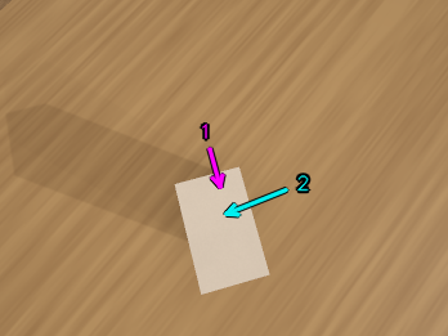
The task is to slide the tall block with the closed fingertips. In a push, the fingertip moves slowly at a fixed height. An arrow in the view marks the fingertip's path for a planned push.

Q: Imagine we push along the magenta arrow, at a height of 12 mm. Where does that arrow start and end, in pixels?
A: From (209, 149) to (220, 186)

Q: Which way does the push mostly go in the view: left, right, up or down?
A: down

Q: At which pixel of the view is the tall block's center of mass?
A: (215, 216)

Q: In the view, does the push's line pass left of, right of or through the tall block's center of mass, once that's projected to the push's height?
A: Right of it

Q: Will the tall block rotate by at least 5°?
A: Yes.
